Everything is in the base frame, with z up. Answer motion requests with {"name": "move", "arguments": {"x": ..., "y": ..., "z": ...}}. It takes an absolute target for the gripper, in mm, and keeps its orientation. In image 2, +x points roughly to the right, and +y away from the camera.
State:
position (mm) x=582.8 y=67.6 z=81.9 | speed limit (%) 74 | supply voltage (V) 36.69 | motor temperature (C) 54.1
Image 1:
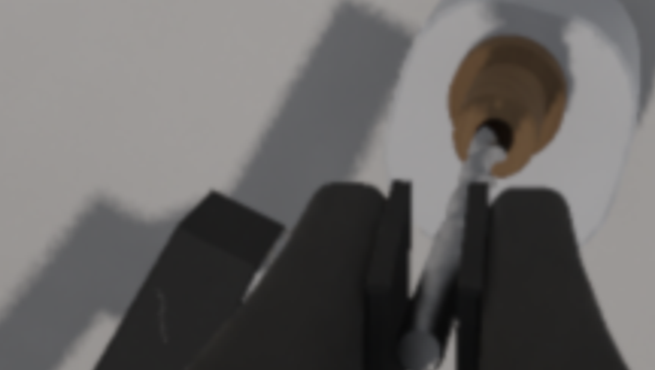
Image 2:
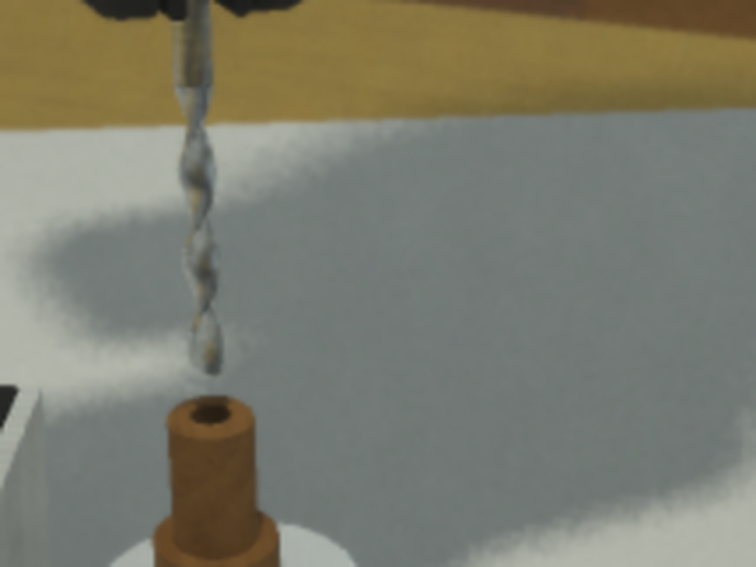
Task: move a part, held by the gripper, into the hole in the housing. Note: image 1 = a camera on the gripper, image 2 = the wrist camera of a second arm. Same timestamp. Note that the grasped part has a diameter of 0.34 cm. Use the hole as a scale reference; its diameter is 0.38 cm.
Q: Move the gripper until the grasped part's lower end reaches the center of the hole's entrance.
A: {"name": "move", "arguments": {"x": 582.9, "y": 67.1, "z": 77.5}}

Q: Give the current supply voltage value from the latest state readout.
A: 36.69 V
